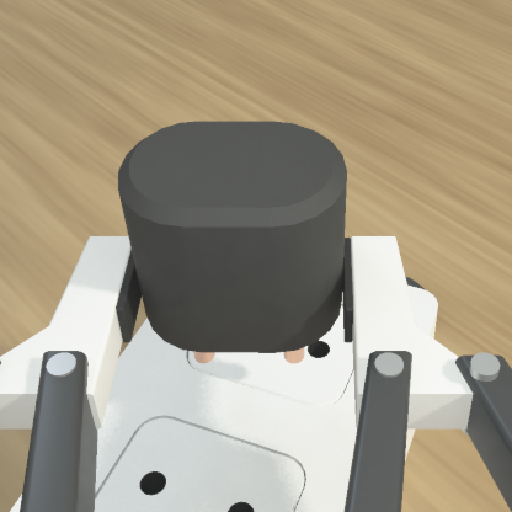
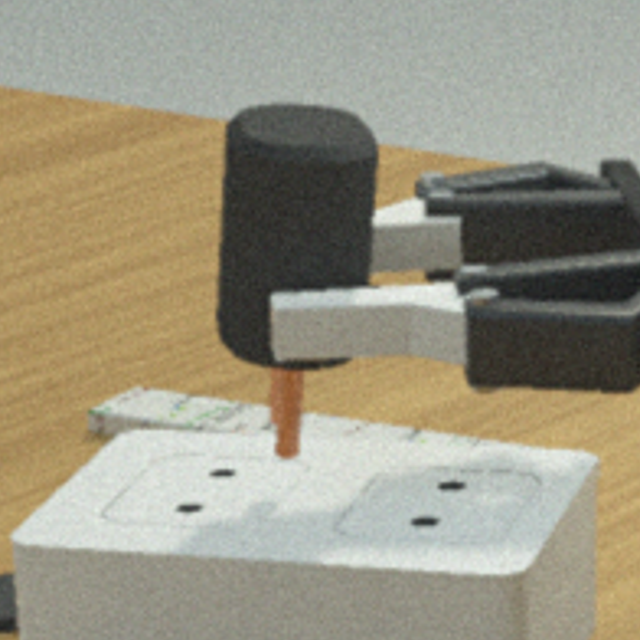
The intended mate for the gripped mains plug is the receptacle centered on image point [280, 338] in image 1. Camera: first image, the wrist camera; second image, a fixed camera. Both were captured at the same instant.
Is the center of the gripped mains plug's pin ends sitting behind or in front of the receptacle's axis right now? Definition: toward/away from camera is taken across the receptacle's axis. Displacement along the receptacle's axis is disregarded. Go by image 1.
In front
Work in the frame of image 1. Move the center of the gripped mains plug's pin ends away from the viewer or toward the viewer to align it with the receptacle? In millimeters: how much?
13 mm away
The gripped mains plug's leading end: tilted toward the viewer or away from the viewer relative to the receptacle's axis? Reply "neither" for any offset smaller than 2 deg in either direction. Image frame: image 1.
Away
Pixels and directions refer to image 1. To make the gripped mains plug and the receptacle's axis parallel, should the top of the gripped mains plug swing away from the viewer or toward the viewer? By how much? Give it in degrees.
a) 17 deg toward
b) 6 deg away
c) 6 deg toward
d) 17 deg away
b
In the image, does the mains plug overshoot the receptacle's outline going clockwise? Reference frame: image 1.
No.
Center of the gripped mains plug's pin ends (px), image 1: x=249, y=356
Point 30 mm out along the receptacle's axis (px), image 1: x=276, y=243
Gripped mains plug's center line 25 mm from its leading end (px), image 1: x=242, y=280
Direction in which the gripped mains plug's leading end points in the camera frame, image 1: [-0.01, 0.73, 0.68]
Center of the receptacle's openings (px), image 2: x=206, y=490
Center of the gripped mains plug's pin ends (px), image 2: x=283, y=439
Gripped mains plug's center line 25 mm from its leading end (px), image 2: x=291, y=302
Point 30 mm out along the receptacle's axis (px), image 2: x=197, y=329
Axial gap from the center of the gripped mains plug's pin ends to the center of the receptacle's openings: 11 mm
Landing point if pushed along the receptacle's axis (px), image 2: x=286, y=496
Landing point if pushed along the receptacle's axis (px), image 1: x=251, y=387
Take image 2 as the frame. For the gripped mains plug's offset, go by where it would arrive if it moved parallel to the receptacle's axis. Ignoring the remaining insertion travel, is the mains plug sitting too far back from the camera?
No.
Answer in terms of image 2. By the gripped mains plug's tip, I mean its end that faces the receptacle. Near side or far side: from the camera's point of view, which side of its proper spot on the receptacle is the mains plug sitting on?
Near side
